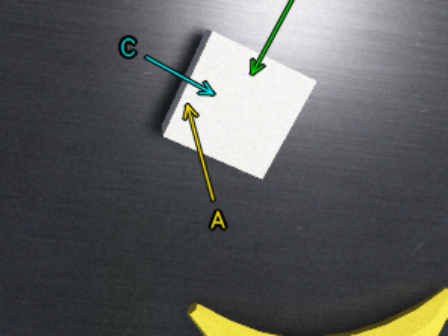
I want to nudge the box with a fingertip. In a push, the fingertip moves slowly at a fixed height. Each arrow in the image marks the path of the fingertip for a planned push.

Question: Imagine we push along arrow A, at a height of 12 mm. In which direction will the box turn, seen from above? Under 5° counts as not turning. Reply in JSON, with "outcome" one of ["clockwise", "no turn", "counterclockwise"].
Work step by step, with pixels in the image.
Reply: The push goes from [213, 200] to [187, 105].
In the image, it goes mostly up.
The center of mass is at [234, 104].
The push's line passes left of the center of mass.
Pushing up, left of the center of mass, turns it clockwise.
Answer: {"outcome": "clockwise"}
